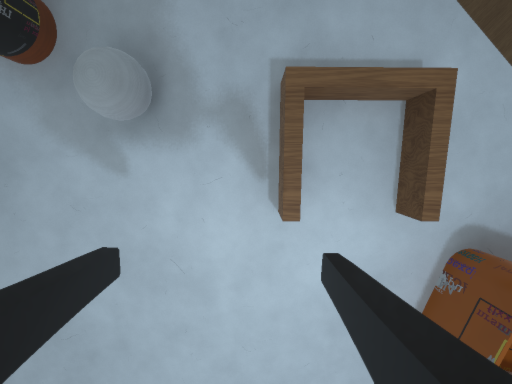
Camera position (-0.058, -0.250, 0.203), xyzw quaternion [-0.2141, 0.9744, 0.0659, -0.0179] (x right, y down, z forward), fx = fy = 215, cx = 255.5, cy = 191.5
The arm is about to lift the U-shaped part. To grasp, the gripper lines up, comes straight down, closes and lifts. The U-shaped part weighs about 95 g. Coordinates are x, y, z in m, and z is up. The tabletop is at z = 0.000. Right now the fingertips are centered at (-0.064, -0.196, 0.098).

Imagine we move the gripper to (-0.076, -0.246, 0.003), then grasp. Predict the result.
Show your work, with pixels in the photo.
Open fingertips: (213, 172) and (325, 176)
Their height above the table: 0.003 m
Way in: clear.
The fingers overlap it by 0.030 m from their tips.
Width at the pads: 0.014 m
Once gripped, the pads press on it head-on.
Weight: about 95 g
Center of mass: (357, 130), 0.069 m horizontally from the middle of where it's gripped
The pads can hold that.
Answer: It's held firmly, and lifts cleanly.

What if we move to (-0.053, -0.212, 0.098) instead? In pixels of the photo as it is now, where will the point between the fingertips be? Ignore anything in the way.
(214, 226)

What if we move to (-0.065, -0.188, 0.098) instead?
(218, 277)

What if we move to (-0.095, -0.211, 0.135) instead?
(306, 310)

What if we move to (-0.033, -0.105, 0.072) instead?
(132, 341)
